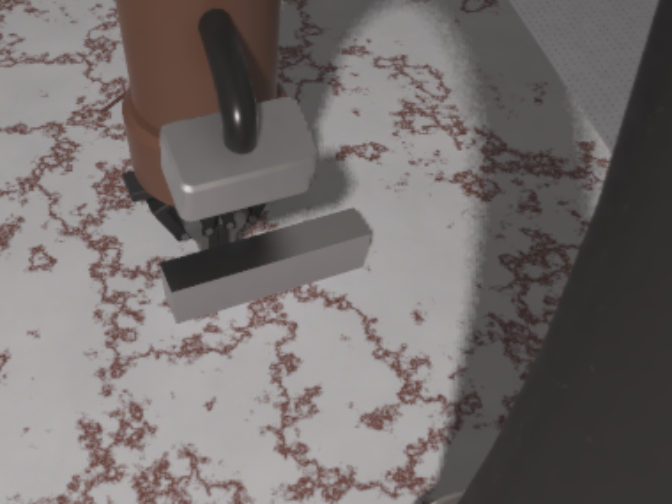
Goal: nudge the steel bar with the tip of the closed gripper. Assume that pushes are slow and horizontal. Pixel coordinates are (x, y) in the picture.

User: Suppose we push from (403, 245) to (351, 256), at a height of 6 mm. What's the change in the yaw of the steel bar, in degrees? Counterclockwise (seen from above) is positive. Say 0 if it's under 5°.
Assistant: 0
